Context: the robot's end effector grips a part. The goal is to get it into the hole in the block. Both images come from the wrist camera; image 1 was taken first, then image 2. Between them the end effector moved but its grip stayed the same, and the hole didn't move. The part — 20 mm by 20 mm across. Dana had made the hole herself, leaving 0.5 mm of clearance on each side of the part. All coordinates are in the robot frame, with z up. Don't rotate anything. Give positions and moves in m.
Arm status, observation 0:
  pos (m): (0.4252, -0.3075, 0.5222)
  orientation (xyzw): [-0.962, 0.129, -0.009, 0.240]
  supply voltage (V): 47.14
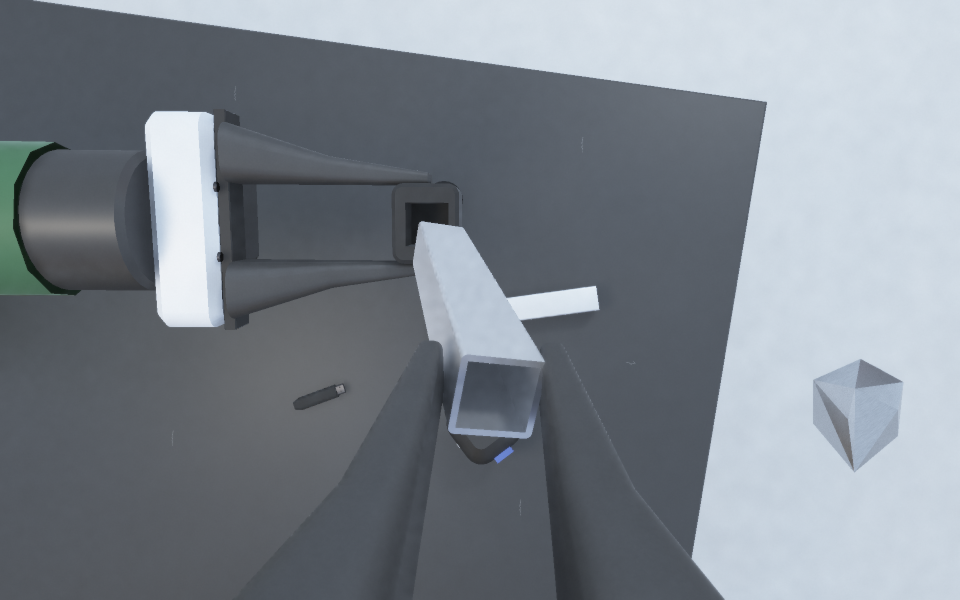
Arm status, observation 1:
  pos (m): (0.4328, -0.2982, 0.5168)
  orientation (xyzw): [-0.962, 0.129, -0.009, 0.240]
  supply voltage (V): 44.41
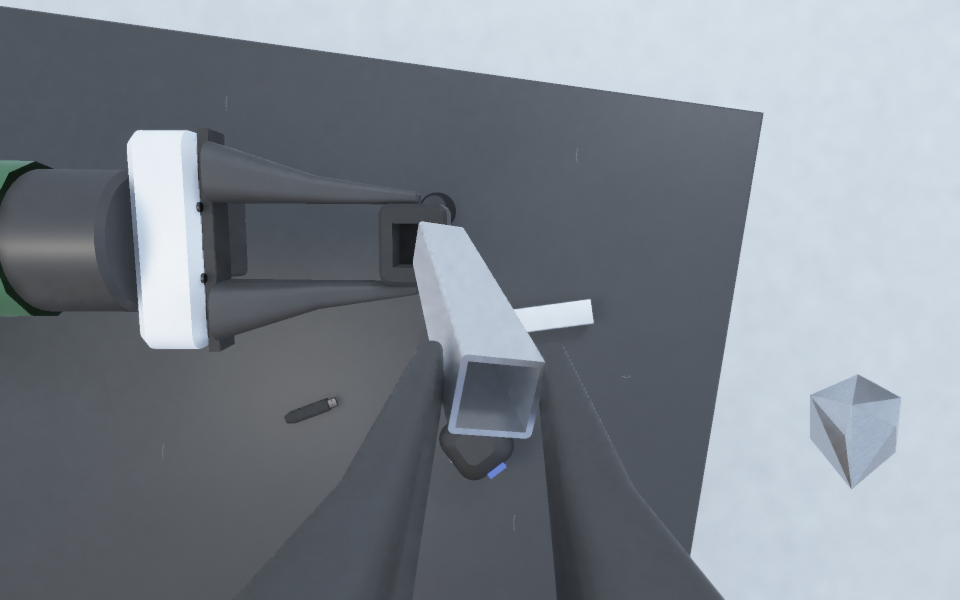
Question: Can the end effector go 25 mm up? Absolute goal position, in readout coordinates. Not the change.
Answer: (0.4328, -0.2982, 0.5418)
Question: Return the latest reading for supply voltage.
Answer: 44.41 V
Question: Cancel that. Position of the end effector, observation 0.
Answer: (0.4252, -0.3075, 0.5222)
